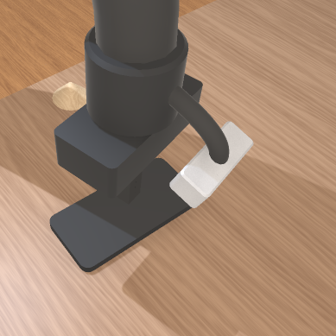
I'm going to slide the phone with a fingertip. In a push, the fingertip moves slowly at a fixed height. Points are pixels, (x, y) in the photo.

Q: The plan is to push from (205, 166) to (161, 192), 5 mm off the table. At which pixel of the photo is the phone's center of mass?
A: (126, 210)

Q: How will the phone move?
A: It slides along with almost no turn.
